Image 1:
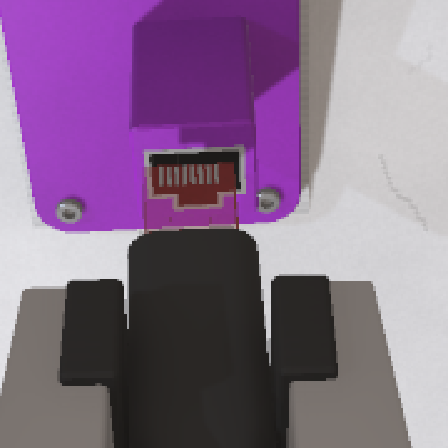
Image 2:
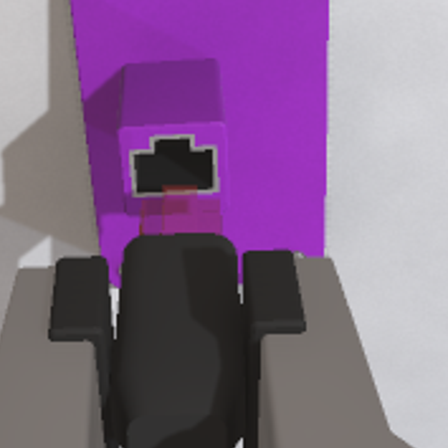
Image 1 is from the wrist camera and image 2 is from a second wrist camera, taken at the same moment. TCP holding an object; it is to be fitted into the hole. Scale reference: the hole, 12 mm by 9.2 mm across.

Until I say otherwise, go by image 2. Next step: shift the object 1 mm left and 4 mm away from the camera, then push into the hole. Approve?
No. That move goes the wrong way. Shift the object 1 mm left and 4 mm towards the camera. Then slide it straight in.
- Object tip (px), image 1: (188, 182)
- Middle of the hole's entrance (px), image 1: (195, 172)
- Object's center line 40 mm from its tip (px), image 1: (201, 425)
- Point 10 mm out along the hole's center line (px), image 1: (197, 222)
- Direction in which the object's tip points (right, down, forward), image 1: [-0.05, -0.73, 0.68]
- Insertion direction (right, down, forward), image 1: [-0.03, -0.71, 0.70]
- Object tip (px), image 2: (181, 216)
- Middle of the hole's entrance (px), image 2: (174, 171)
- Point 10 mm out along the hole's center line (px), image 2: (174, 205)
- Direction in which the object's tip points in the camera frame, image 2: [0.01, -0.66, 0.75]
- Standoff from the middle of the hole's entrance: 7 mm
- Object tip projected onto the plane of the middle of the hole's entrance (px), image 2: (180, 193)
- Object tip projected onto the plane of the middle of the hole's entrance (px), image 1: (188, 149)
